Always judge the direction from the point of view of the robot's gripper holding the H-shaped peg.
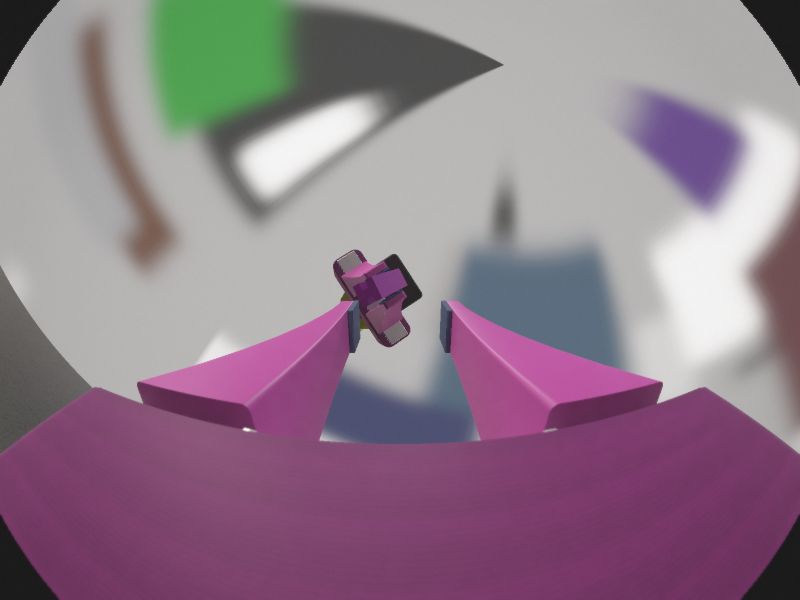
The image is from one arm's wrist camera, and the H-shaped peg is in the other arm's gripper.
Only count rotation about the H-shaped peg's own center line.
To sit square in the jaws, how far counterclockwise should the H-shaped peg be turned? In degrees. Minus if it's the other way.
-6
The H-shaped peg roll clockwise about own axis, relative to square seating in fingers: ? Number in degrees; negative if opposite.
-6
